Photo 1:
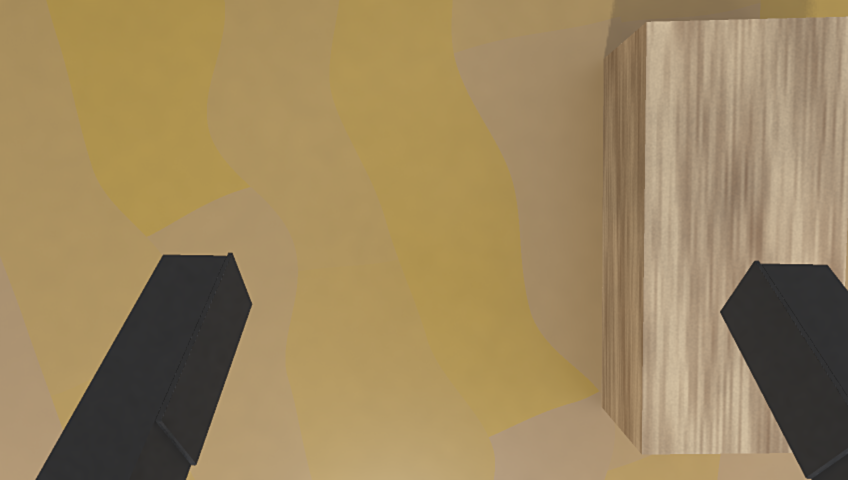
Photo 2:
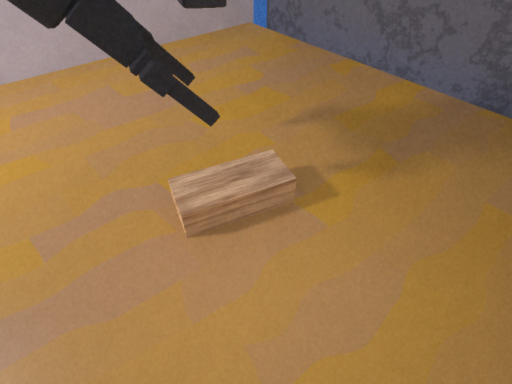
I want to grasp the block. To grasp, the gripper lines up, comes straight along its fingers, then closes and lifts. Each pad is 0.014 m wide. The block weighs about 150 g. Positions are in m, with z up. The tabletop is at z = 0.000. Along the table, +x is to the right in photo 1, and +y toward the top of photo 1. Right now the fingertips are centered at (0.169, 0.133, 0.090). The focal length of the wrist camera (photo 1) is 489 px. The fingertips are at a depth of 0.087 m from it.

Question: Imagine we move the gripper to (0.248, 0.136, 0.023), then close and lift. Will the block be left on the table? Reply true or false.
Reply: false
